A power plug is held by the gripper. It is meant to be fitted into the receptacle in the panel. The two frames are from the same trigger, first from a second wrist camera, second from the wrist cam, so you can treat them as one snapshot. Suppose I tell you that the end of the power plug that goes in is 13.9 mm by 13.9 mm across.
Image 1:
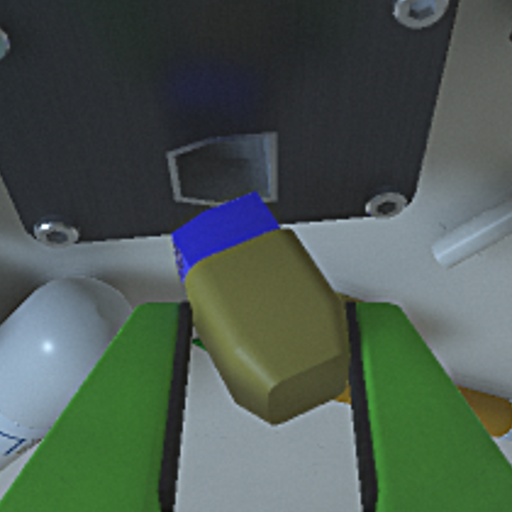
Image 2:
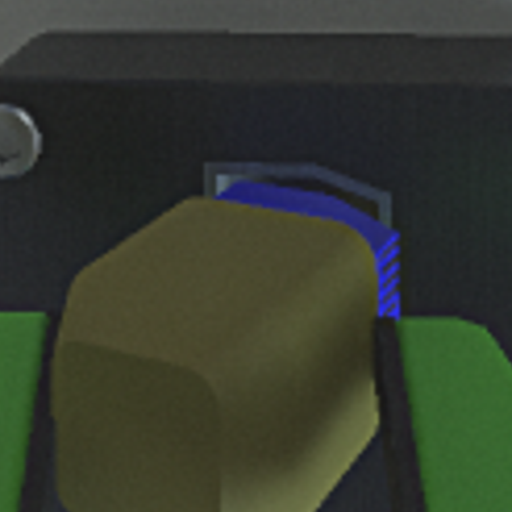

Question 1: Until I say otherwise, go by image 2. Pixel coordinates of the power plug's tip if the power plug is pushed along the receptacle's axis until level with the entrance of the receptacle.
(322, 233)
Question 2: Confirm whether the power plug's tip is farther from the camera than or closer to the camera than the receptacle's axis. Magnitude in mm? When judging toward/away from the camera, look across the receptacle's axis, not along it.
Closer, 2 mm
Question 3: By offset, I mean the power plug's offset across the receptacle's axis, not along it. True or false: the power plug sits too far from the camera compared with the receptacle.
False
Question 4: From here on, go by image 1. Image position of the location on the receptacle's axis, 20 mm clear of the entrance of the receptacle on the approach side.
(234, 280)
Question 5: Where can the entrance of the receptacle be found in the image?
(224, 172)
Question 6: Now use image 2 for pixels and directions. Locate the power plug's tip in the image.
(318, 274)
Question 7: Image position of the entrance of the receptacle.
(298, 256)
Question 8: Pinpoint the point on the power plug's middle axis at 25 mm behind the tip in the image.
(171, 412)
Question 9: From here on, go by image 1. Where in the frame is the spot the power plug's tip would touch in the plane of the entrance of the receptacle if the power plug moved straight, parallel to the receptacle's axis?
(211, 182)
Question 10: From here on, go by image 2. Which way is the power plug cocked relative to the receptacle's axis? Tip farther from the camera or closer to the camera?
Closer
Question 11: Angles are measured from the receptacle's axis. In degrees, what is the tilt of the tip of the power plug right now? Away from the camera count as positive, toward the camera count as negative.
-6°
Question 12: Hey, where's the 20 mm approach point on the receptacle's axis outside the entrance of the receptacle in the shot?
(285, 346)
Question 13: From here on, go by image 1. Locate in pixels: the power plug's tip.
(215, 236)
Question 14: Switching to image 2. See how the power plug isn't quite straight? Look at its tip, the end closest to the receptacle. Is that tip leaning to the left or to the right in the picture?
Right
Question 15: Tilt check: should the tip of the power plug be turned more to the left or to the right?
left
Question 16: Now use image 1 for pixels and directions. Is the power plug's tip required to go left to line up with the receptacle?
No
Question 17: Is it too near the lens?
No
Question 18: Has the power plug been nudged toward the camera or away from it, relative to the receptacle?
Away from it
